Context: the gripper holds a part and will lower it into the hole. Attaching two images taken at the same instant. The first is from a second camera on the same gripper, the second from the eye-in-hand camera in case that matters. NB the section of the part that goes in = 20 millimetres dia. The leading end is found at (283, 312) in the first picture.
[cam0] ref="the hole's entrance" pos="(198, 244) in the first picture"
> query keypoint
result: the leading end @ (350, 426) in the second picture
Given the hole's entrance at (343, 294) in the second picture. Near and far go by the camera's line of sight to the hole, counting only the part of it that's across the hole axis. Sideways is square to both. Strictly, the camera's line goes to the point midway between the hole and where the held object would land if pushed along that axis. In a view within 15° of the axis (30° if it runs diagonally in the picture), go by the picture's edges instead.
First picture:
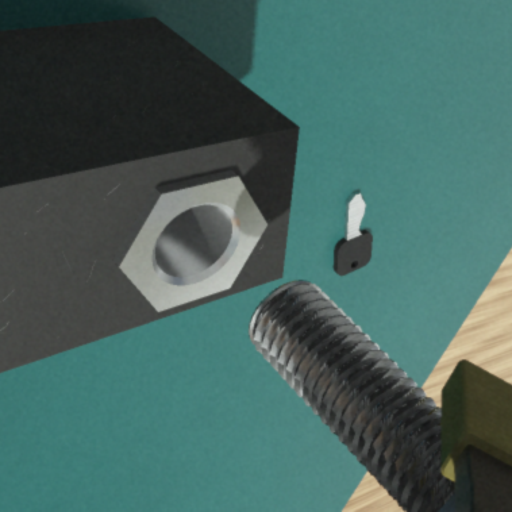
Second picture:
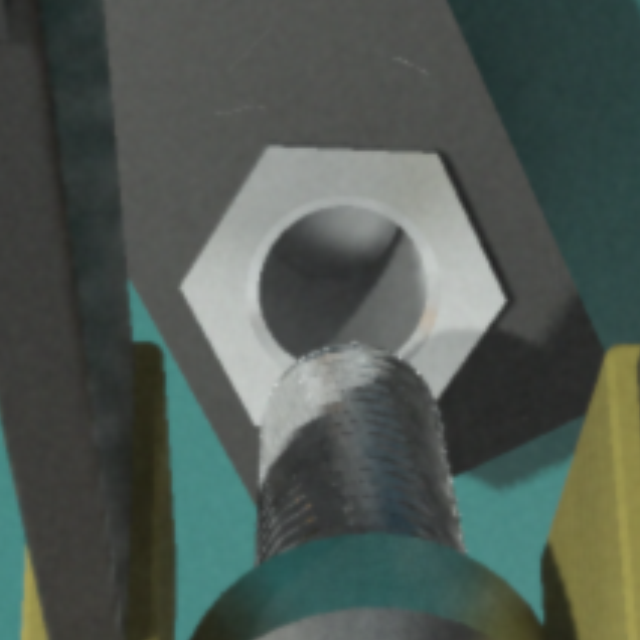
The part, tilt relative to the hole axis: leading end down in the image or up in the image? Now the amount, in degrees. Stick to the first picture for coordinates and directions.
up, 1 degree
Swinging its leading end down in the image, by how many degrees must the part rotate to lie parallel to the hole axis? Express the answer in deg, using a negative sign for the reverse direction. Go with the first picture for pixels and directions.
1
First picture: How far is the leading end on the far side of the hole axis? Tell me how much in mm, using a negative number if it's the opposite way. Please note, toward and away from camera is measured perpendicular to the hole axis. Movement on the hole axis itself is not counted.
6.5
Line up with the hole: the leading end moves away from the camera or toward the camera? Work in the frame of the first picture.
toward
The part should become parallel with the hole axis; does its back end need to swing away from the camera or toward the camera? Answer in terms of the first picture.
toward
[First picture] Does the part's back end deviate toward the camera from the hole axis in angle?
no
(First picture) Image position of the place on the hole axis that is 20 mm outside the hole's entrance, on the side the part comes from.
(241, 288)
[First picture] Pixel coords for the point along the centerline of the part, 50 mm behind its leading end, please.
(420, 455)
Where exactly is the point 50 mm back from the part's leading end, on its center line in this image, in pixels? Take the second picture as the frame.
(362, 623)
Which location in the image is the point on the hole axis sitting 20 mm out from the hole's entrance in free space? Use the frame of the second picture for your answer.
(351, 341)
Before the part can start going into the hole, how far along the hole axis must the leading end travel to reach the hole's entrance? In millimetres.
28.7 mm
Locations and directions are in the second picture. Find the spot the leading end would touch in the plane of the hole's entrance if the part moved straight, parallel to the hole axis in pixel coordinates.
(339, 350)
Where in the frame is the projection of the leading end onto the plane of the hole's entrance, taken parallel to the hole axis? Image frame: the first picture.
(219, 249)
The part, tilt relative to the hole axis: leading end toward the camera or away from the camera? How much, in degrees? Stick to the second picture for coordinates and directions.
toward, 1 degree
